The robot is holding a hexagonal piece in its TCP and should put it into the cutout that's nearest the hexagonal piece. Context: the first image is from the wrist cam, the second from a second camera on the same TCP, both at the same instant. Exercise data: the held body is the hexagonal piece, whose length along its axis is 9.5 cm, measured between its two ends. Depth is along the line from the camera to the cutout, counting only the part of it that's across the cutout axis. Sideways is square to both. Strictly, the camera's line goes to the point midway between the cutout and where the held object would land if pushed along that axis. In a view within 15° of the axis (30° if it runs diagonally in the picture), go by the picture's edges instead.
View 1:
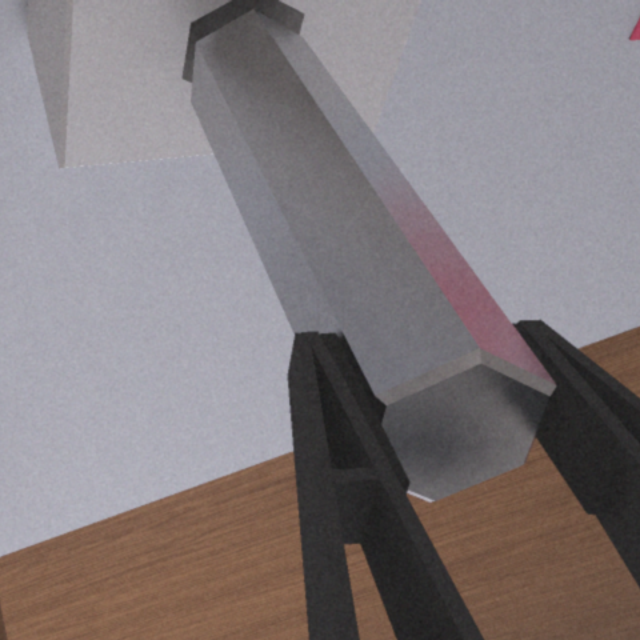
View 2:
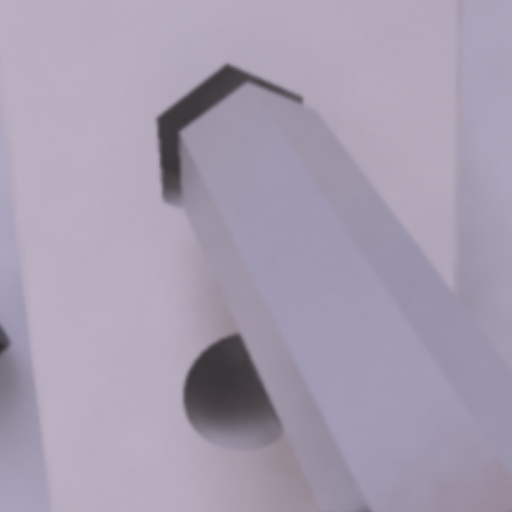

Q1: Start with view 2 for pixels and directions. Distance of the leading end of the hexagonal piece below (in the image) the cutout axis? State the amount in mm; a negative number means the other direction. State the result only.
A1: -0.1
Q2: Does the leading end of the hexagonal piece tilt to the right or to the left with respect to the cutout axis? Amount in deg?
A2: left, 6.4°
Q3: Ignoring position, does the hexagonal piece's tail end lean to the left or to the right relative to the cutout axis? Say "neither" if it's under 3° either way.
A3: right
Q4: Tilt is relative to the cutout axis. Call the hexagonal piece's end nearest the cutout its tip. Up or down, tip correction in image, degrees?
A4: Down 13.8°
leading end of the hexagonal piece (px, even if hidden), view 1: (244, 68)
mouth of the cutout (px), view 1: (242, 46)
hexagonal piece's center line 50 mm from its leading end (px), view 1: (328, 213)
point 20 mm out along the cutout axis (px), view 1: (273, 119)
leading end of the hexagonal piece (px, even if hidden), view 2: (246, 156)
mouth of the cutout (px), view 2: (231, 150)
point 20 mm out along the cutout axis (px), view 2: (252, 172)
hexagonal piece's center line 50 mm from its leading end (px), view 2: (352, 335)
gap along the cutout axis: 6.1 mm
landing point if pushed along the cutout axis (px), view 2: (240, 150)
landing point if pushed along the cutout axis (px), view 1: (235, 46)
